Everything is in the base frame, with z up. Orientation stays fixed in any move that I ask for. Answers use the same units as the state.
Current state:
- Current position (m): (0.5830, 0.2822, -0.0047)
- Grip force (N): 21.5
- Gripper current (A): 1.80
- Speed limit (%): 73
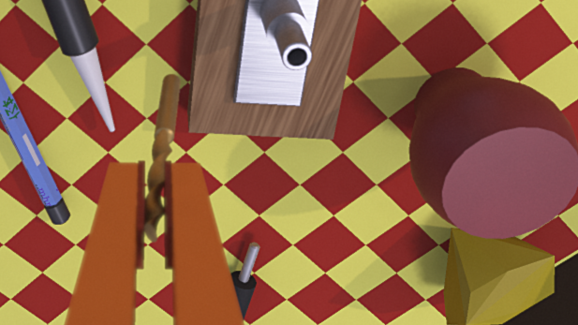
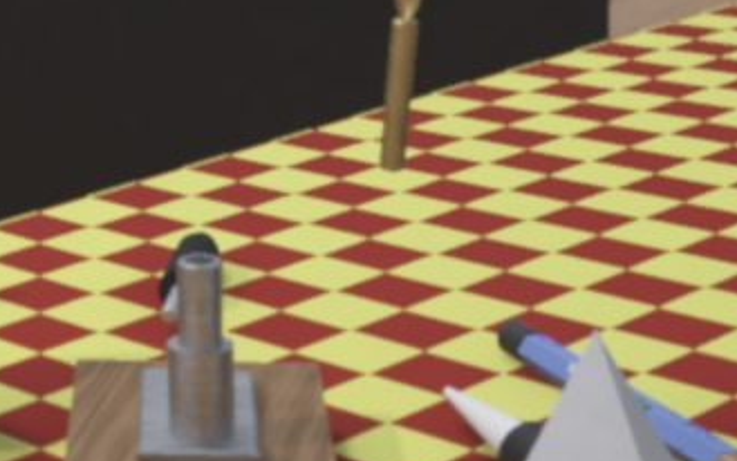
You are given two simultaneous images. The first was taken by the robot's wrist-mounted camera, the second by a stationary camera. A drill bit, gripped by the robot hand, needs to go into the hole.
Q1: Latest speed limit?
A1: 73%

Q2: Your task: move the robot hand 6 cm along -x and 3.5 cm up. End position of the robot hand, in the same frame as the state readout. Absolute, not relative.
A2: (0.5230, 0.2822, 0.0303)
